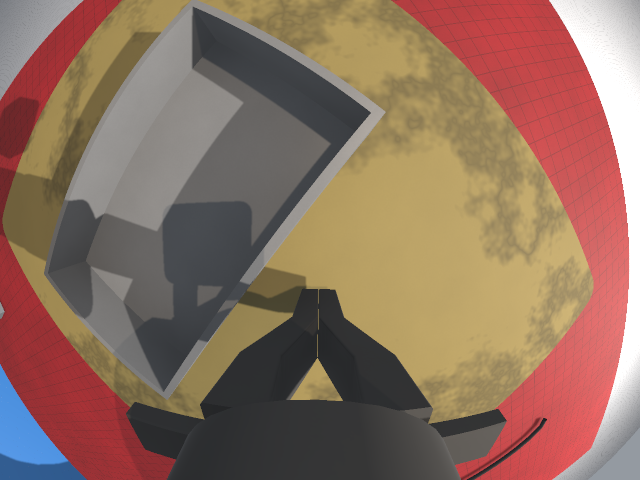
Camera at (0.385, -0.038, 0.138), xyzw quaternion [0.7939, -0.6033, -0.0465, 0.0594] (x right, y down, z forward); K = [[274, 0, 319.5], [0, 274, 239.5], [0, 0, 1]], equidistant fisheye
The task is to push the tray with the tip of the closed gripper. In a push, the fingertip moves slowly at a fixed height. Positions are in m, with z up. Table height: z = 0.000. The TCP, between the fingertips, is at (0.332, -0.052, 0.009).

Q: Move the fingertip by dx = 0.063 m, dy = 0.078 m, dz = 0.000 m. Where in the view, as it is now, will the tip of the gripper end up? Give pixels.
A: (201, 147)

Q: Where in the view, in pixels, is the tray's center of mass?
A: (178, 204)

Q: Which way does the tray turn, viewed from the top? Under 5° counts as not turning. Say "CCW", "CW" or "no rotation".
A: CCW

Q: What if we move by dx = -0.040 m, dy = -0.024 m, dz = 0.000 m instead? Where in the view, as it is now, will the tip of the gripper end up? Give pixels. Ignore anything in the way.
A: (340, 378)
